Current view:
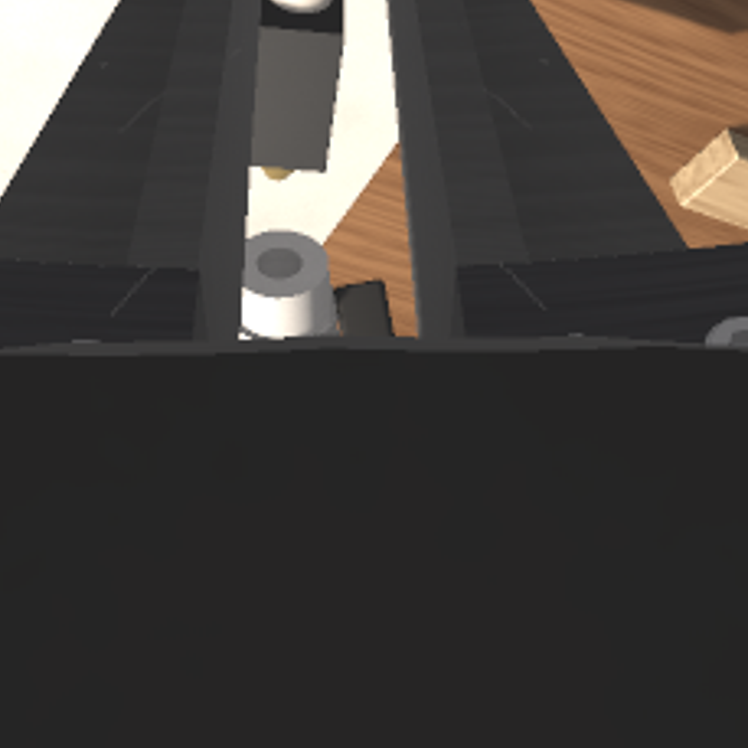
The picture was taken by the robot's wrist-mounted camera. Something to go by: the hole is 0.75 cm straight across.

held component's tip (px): (277, 172)
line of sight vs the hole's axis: 45 deg
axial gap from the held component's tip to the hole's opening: 18.1 mm
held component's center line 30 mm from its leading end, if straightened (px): (270, 13)
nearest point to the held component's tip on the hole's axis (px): (275, 182)
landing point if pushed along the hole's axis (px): (281, 252)
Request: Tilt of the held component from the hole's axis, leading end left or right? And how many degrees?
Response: left, 7 deg
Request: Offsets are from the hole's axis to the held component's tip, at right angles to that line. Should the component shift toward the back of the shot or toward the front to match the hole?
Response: Toward the front
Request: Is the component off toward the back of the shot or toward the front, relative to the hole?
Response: Toward the back
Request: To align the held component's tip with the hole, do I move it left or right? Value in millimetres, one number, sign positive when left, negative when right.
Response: +0.3
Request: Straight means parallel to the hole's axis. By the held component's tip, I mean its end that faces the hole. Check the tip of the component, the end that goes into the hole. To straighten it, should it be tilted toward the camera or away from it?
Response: Toward the camera
